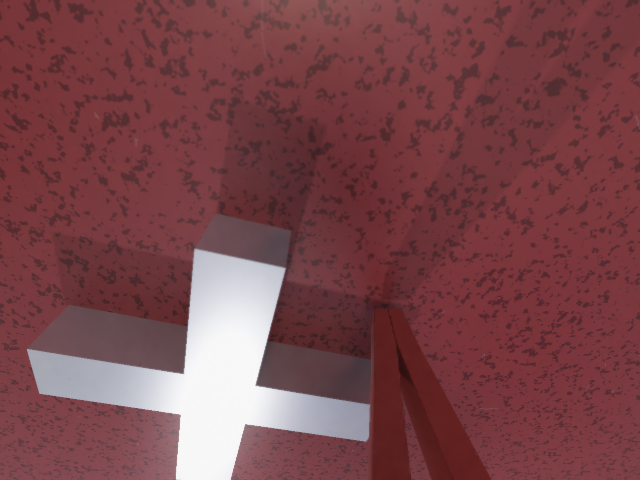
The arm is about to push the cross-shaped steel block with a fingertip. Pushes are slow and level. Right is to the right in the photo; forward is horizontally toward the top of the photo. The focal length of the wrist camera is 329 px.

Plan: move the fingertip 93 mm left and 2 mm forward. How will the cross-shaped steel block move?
It slides, and turns counterclockwise by about 40° (seen from above).
